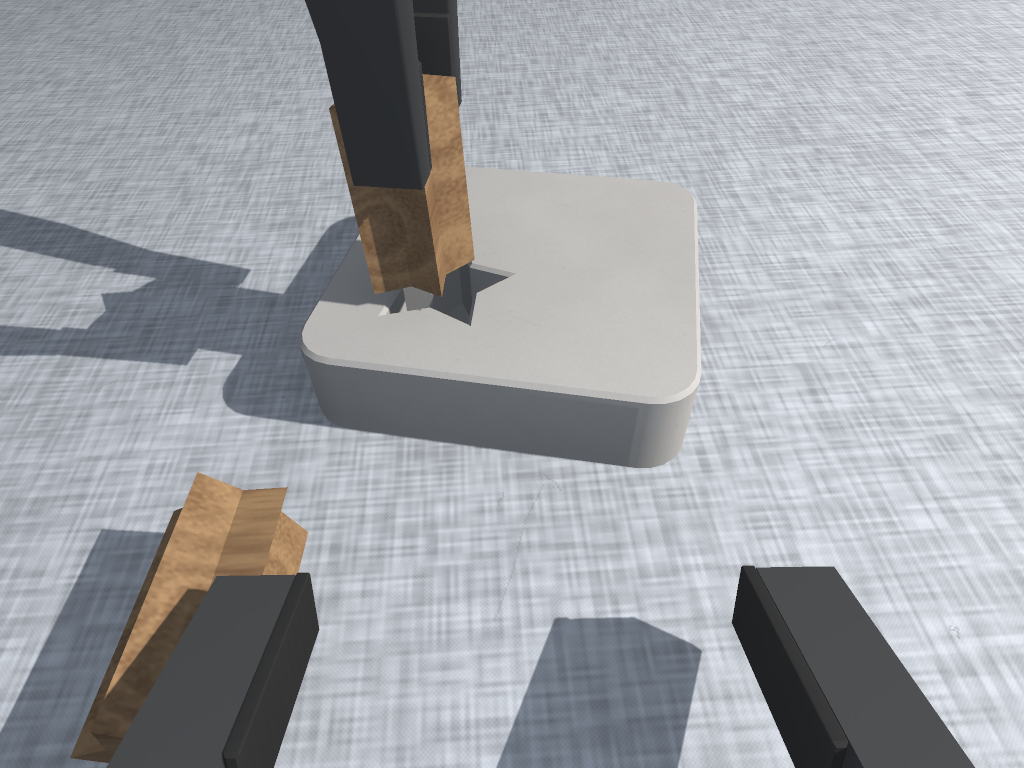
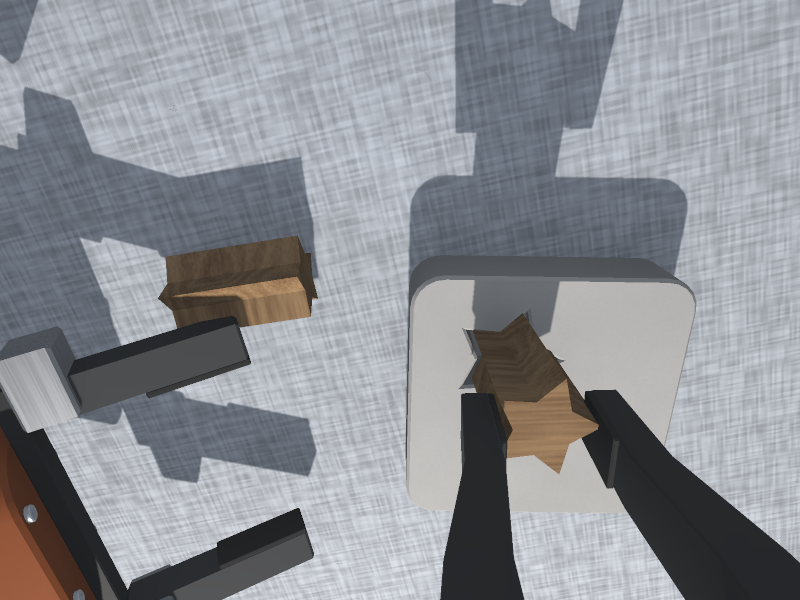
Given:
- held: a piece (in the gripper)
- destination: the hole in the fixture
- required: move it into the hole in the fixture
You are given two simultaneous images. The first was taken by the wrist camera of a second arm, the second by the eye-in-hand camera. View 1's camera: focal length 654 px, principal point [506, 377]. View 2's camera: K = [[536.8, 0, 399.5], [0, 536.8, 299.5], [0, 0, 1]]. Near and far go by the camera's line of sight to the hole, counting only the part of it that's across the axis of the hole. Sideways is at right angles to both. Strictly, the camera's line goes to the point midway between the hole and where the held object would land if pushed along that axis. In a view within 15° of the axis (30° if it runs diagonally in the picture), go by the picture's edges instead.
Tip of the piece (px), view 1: [419, 267]
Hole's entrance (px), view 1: [440, 280]
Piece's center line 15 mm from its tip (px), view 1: [409, 214]
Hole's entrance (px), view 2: [507, 359]
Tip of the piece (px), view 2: [507, 352]
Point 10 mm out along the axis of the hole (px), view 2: [513, 374]
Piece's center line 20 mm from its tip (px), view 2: [521, 381]
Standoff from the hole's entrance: 4 mm
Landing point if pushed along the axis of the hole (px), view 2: [504, 346]
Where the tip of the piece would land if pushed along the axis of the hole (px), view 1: [421, 281]
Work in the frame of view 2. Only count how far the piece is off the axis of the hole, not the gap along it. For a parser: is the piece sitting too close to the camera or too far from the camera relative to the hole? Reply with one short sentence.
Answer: It is too close to the camera.
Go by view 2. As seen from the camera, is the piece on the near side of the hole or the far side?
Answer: near
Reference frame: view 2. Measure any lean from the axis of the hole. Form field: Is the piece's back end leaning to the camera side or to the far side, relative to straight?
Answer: The back end leans 1.6° to the camera side.
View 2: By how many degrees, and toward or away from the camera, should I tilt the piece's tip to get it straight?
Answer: 1.6 degrees, toward the camera.
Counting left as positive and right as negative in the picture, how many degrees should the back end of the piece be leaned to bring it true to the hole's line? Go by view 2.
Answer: 1.8°
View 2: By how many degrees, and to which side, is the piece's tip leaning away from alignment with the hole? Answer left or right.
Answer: 1.8 degrees, left
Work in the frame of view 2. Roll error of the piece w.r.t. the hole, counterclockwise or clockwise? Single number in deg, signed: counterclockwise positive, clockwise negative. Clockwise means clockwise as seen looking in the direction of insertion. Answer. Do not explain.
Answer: 2.6
